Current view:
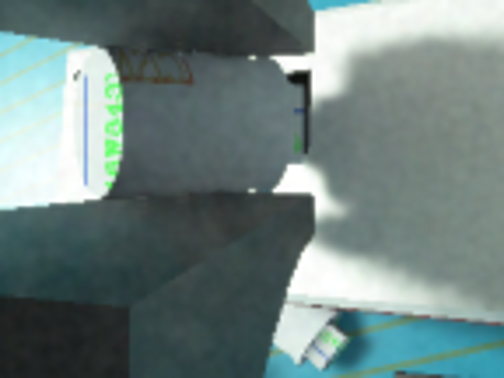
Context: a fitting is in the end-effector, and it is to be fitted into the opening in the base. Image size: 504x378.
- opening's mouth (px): (292, 112)
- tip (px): (290, 125)
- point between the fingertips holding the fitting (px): (249, 124)
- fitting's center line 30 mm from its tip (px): (139, 123)
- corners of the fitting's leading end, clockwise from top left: (277, 88), (303, 87), (303, 162), (277, 161)
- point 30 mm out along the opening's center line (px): (145, 72)
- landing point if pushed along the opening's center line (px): (304, 128)
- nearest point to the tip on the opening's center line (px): (278, 108)
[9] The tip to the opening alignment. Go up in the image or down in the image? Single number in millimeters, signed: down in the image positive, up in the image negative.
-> -2
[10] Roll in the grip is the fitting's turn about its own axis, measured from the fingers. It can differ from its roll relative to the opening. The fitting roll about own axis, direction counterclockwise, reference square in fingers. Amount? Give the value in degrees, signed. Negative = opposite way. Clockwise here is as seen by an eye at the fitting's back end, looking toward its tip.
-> 0
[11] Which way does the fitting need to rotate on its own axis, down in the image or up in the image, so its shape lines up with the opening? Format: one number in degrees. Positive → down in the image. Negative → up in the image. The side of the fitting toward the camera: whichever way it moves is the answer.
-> -3
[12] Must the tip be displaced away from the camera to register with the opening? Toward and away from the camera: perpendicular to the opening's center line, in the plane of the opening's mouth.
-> yes
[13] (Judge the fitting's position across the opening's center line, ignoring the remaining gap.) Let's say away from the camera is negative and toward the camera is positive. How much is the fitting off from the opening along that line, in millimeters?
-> +2 mm
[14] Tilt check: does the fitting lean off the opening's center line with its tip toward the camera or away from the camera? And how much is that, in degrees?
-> away, 3°
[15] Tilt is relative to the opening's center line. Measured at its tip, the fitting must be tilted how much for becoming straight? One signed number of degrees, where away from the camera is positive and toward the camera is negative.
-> -3°
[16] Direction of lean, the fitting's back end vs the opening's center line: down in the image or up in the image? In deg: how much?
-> down, 8°
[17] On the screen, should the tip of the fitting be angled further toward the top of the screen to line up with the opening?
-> No
